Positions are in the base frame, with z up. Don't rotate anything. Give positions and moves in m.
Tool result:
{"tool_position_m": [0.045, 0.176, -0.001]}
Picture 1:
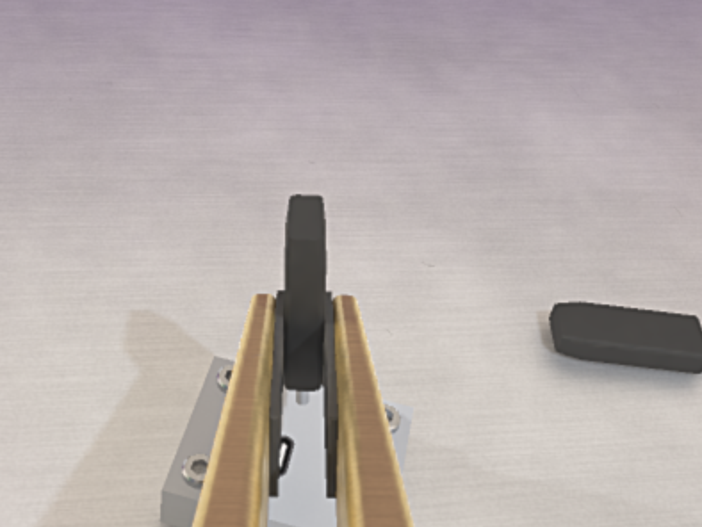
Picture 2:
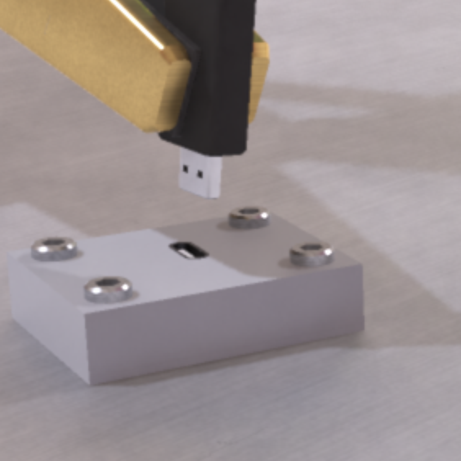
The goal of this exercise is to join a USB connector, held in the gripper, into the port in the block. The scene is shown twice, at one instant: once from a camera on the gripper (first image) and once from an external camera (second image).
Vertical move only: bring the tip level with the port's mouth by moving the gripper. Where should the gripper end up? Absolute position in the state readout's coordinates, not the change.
[0.045, 0.176, -0.012]
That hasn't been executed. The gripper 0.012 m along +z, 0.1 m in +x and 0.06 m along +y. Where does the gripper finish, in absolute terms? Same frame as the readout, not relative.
[0.145, 0.236, 0.011]
